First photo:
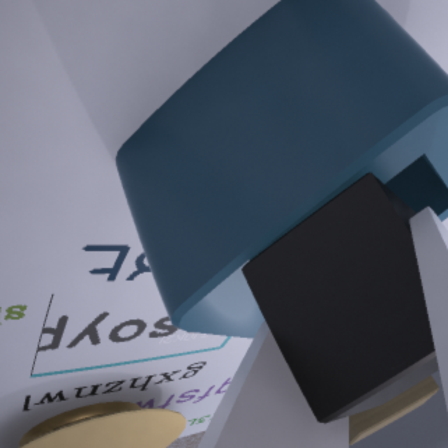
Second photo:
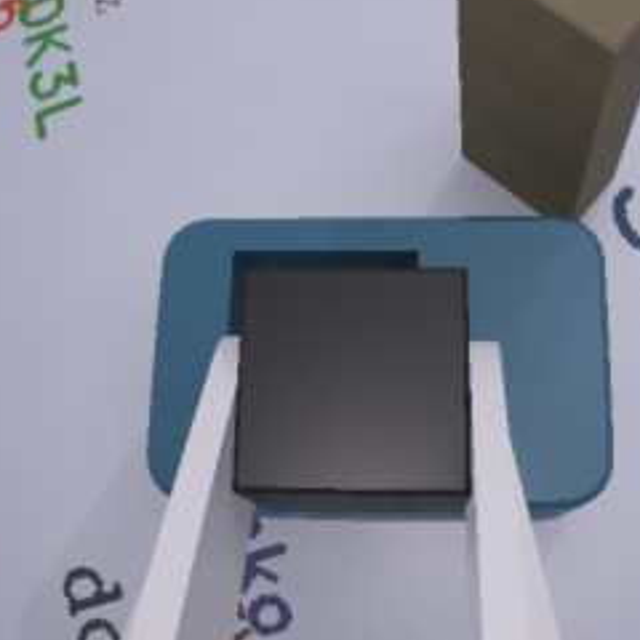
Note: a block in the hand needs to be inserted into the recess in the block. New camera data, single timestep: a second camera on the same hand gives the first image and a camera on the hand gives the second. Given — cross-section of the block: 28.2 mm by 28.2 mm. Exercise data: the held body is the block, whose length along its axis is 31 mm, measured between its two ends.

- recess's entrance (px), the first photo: (386, 223)
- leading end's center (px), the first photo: (336, 236)
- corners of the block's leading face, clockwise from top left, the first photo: (244, 264), (367, 172), (412, 213), (313, 282)
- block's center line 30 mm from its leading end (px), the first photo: (416, 373)
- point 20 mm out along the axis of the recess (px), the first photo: (438, 300)
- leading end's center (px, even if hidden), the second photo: (367, 421)
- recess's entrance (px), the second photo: (320, 342)
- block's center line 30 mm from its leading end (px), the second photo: (352, 378)
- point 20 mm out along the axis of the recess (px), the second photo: (298, 309)
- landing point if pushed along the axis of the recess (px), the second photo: (368, 422)
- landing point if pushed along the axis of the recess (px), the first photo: (333, 232)

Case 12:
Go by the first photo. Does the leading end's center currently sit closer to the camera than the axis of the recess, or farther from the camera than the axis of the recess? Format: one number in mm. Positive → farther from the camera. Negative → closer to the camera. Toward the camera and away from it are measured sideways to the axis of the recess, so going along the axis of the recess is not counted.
-10.8

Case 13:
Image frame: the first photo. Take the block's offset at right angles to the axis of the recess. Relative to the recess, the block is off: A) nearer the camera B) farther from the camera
A

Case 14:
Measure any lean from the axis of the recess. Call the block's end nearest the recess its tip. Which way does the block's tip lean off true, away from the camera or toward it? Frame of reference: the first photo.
Toward

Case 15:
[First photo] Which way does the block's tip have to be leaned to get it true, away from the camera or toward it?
Away

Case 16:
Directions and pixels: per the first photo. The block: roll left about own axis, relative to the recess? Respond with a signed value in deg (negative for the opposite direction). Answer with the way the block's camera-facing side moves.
1

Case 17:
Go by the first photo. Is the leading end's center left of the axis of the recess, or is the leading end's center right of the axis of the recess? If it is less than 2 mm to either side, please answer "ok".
left

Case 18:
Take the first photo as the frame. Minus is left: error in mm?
-9.9 mm

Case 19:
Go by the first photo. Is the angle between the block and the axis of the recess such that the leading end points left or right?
right
